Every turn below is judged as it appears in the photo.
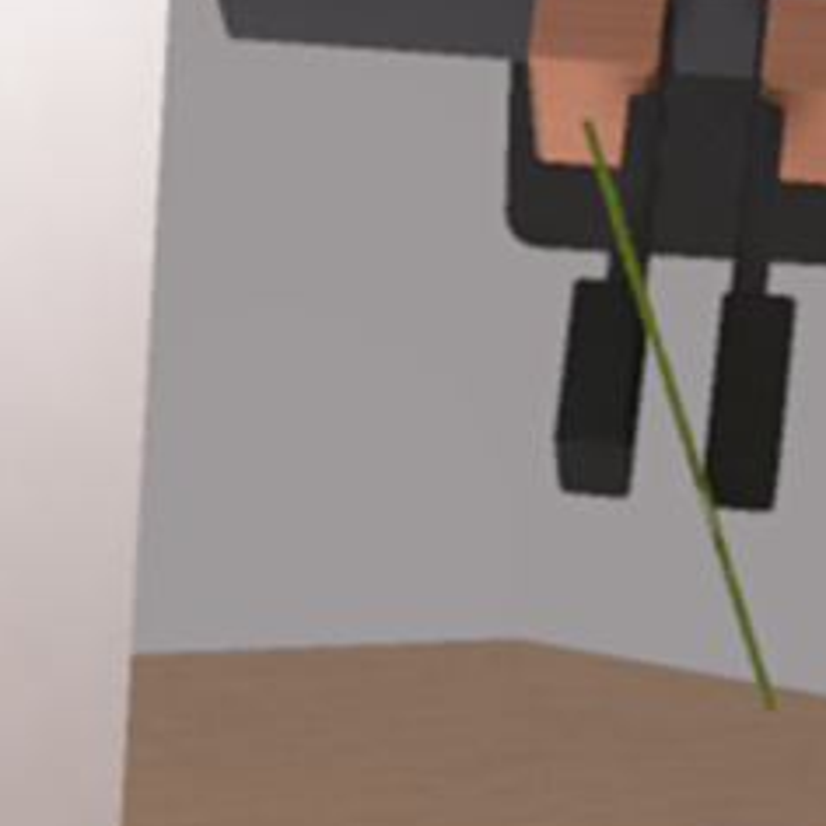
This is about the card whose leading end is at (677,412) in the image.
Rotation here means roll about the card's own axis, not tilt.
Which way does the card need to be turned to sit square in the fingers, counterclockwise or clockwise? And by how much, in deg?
clockwise, 23°
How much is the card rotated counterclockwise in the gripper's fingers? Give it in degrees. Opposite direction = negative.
23
